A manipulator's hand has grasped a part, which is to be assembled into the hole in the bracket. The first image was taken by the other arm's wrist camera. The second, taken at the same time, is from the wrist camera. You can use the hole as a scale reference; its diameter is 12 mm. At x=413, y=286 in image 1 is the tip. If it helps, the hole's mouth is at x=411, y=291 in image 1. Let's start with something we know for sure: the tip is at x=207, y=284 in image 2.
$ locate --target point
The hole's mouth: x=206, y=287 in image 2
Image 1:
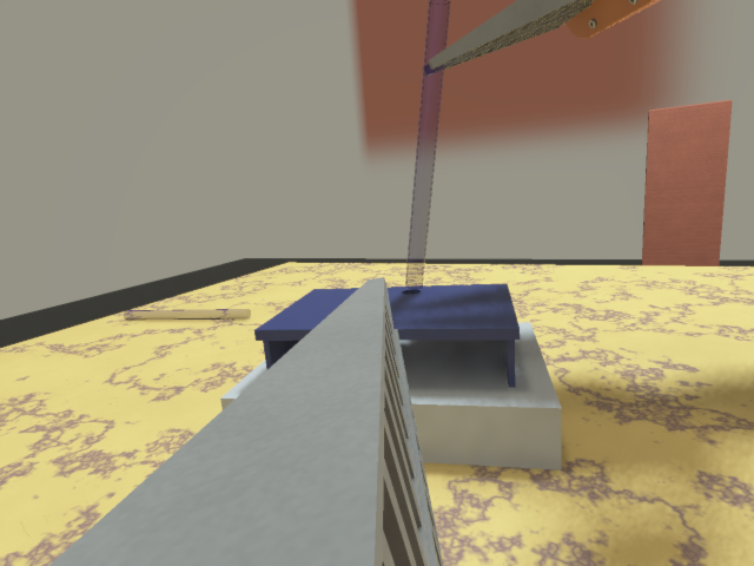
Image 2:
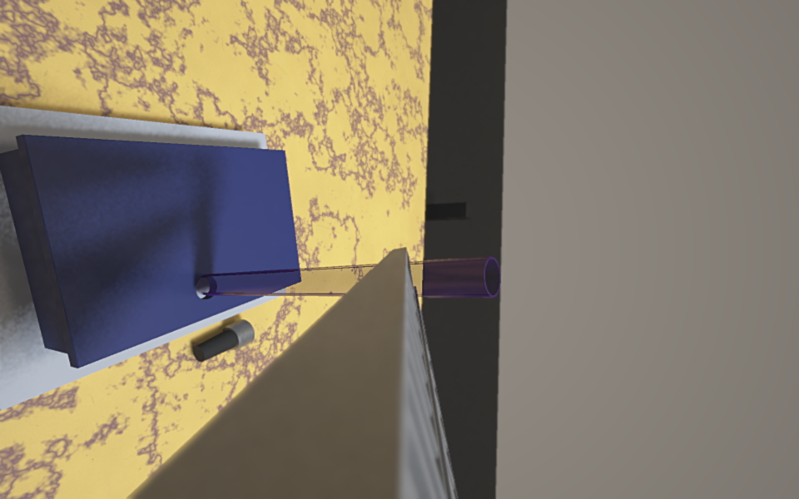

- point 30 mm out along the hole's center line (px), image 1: x=407, y=243
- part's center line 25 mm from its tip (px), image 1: x=417, y=246
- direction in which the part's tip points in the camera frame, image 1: [-0.06, 0.94, 0.35]
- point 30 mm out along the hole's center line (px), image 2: x=249, y=290
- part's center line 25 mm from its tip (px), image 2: x=234, y=283
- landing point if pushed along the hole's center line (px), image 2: x=202, y=284
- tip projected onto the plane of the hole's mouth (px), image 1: x=414, y=292

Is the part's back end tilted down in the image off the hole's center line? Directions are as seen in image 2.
no

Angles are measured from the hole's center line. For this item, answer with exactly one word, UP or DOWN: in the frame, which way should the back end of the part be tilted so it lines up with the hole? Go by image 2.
DOWN

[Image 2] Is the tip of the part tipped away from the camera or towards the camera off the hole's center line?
away

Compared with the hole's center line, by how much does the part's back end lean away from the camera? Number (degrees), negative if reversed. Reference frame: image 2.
-11

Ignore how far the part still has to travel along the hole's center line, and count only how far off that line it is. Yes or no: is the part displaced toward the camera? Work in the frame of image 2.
Yes

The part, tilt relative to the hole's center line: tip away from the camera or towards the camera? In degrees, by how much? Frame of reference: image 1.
8° away

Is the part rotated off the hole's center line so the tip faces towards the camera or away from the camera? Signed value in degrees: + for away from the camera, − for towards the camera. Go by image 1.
8
